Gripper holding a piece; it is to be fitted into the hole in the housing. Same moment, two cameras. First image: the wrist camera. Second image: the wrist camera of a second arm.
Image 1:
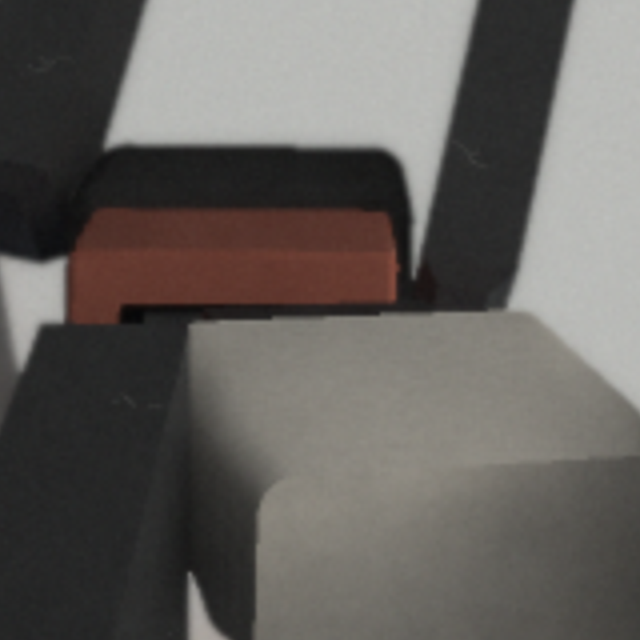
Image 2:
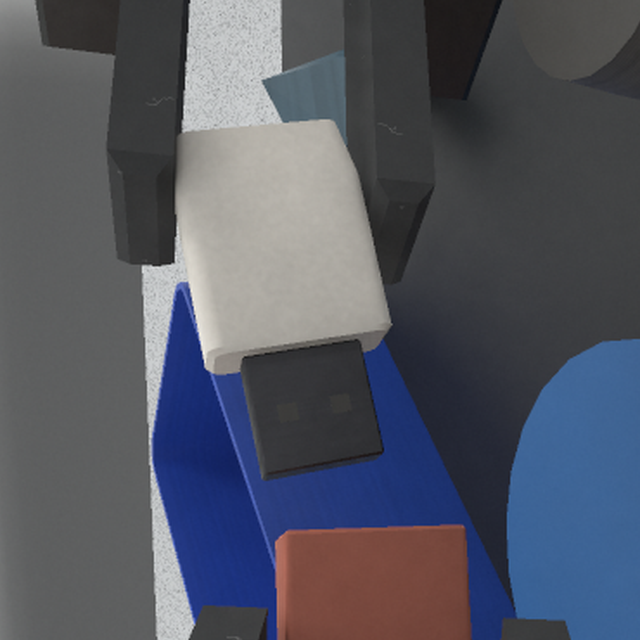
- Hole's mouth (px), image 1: (231, 346)
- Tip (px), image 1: (315, 344)
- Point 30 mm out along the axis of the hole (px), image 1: (203, 512)
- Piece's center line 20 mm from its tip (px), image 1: (390, 455)
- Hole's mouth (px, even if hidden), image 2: (368, 531)
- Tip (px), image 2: (323, 467)
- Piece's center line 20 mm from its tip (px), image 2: (284, 278)
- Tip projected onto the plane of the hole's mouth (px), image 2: (325, 531)
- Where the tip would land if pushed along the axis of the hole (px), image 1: (316, 317)

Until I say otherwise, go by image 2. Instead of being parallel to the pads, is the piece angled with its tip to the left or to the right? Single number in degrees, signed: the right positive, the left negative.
13

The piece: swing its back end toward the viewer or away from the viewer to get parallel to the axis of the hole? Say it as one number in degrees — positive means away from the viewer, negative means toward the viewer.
1

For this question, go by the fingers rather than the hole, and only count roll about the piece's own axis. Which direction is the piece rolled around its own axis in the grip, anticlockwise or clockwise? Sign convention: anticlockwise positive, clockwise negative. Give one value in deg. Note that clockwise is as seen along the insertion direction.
0

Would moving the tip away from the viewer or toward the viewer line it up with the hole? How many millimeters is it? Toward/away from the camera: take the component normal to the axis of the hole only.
2.3 mm away

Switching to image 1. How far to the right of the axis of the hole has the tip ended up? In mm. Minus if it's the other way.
4.6
